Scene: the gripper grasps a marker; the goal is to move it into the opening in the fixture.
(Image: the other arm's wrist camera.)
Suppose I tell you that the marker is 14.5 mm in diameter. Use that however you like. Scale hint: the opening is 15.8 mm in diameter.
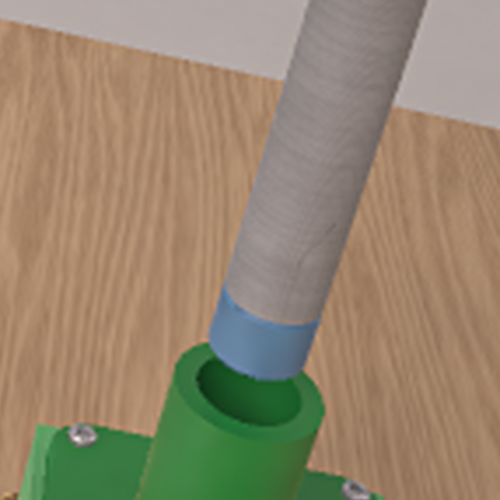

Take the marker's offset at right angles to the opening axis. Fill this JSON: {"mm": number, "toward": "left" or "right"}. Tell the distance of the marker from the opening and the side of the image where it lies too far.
{"mm": 0.8, "toward": "left"}

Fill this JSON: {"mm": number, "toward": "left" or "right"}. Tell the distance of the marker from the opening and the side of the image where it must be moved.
{"mm": 0.8, "toward": "right"}
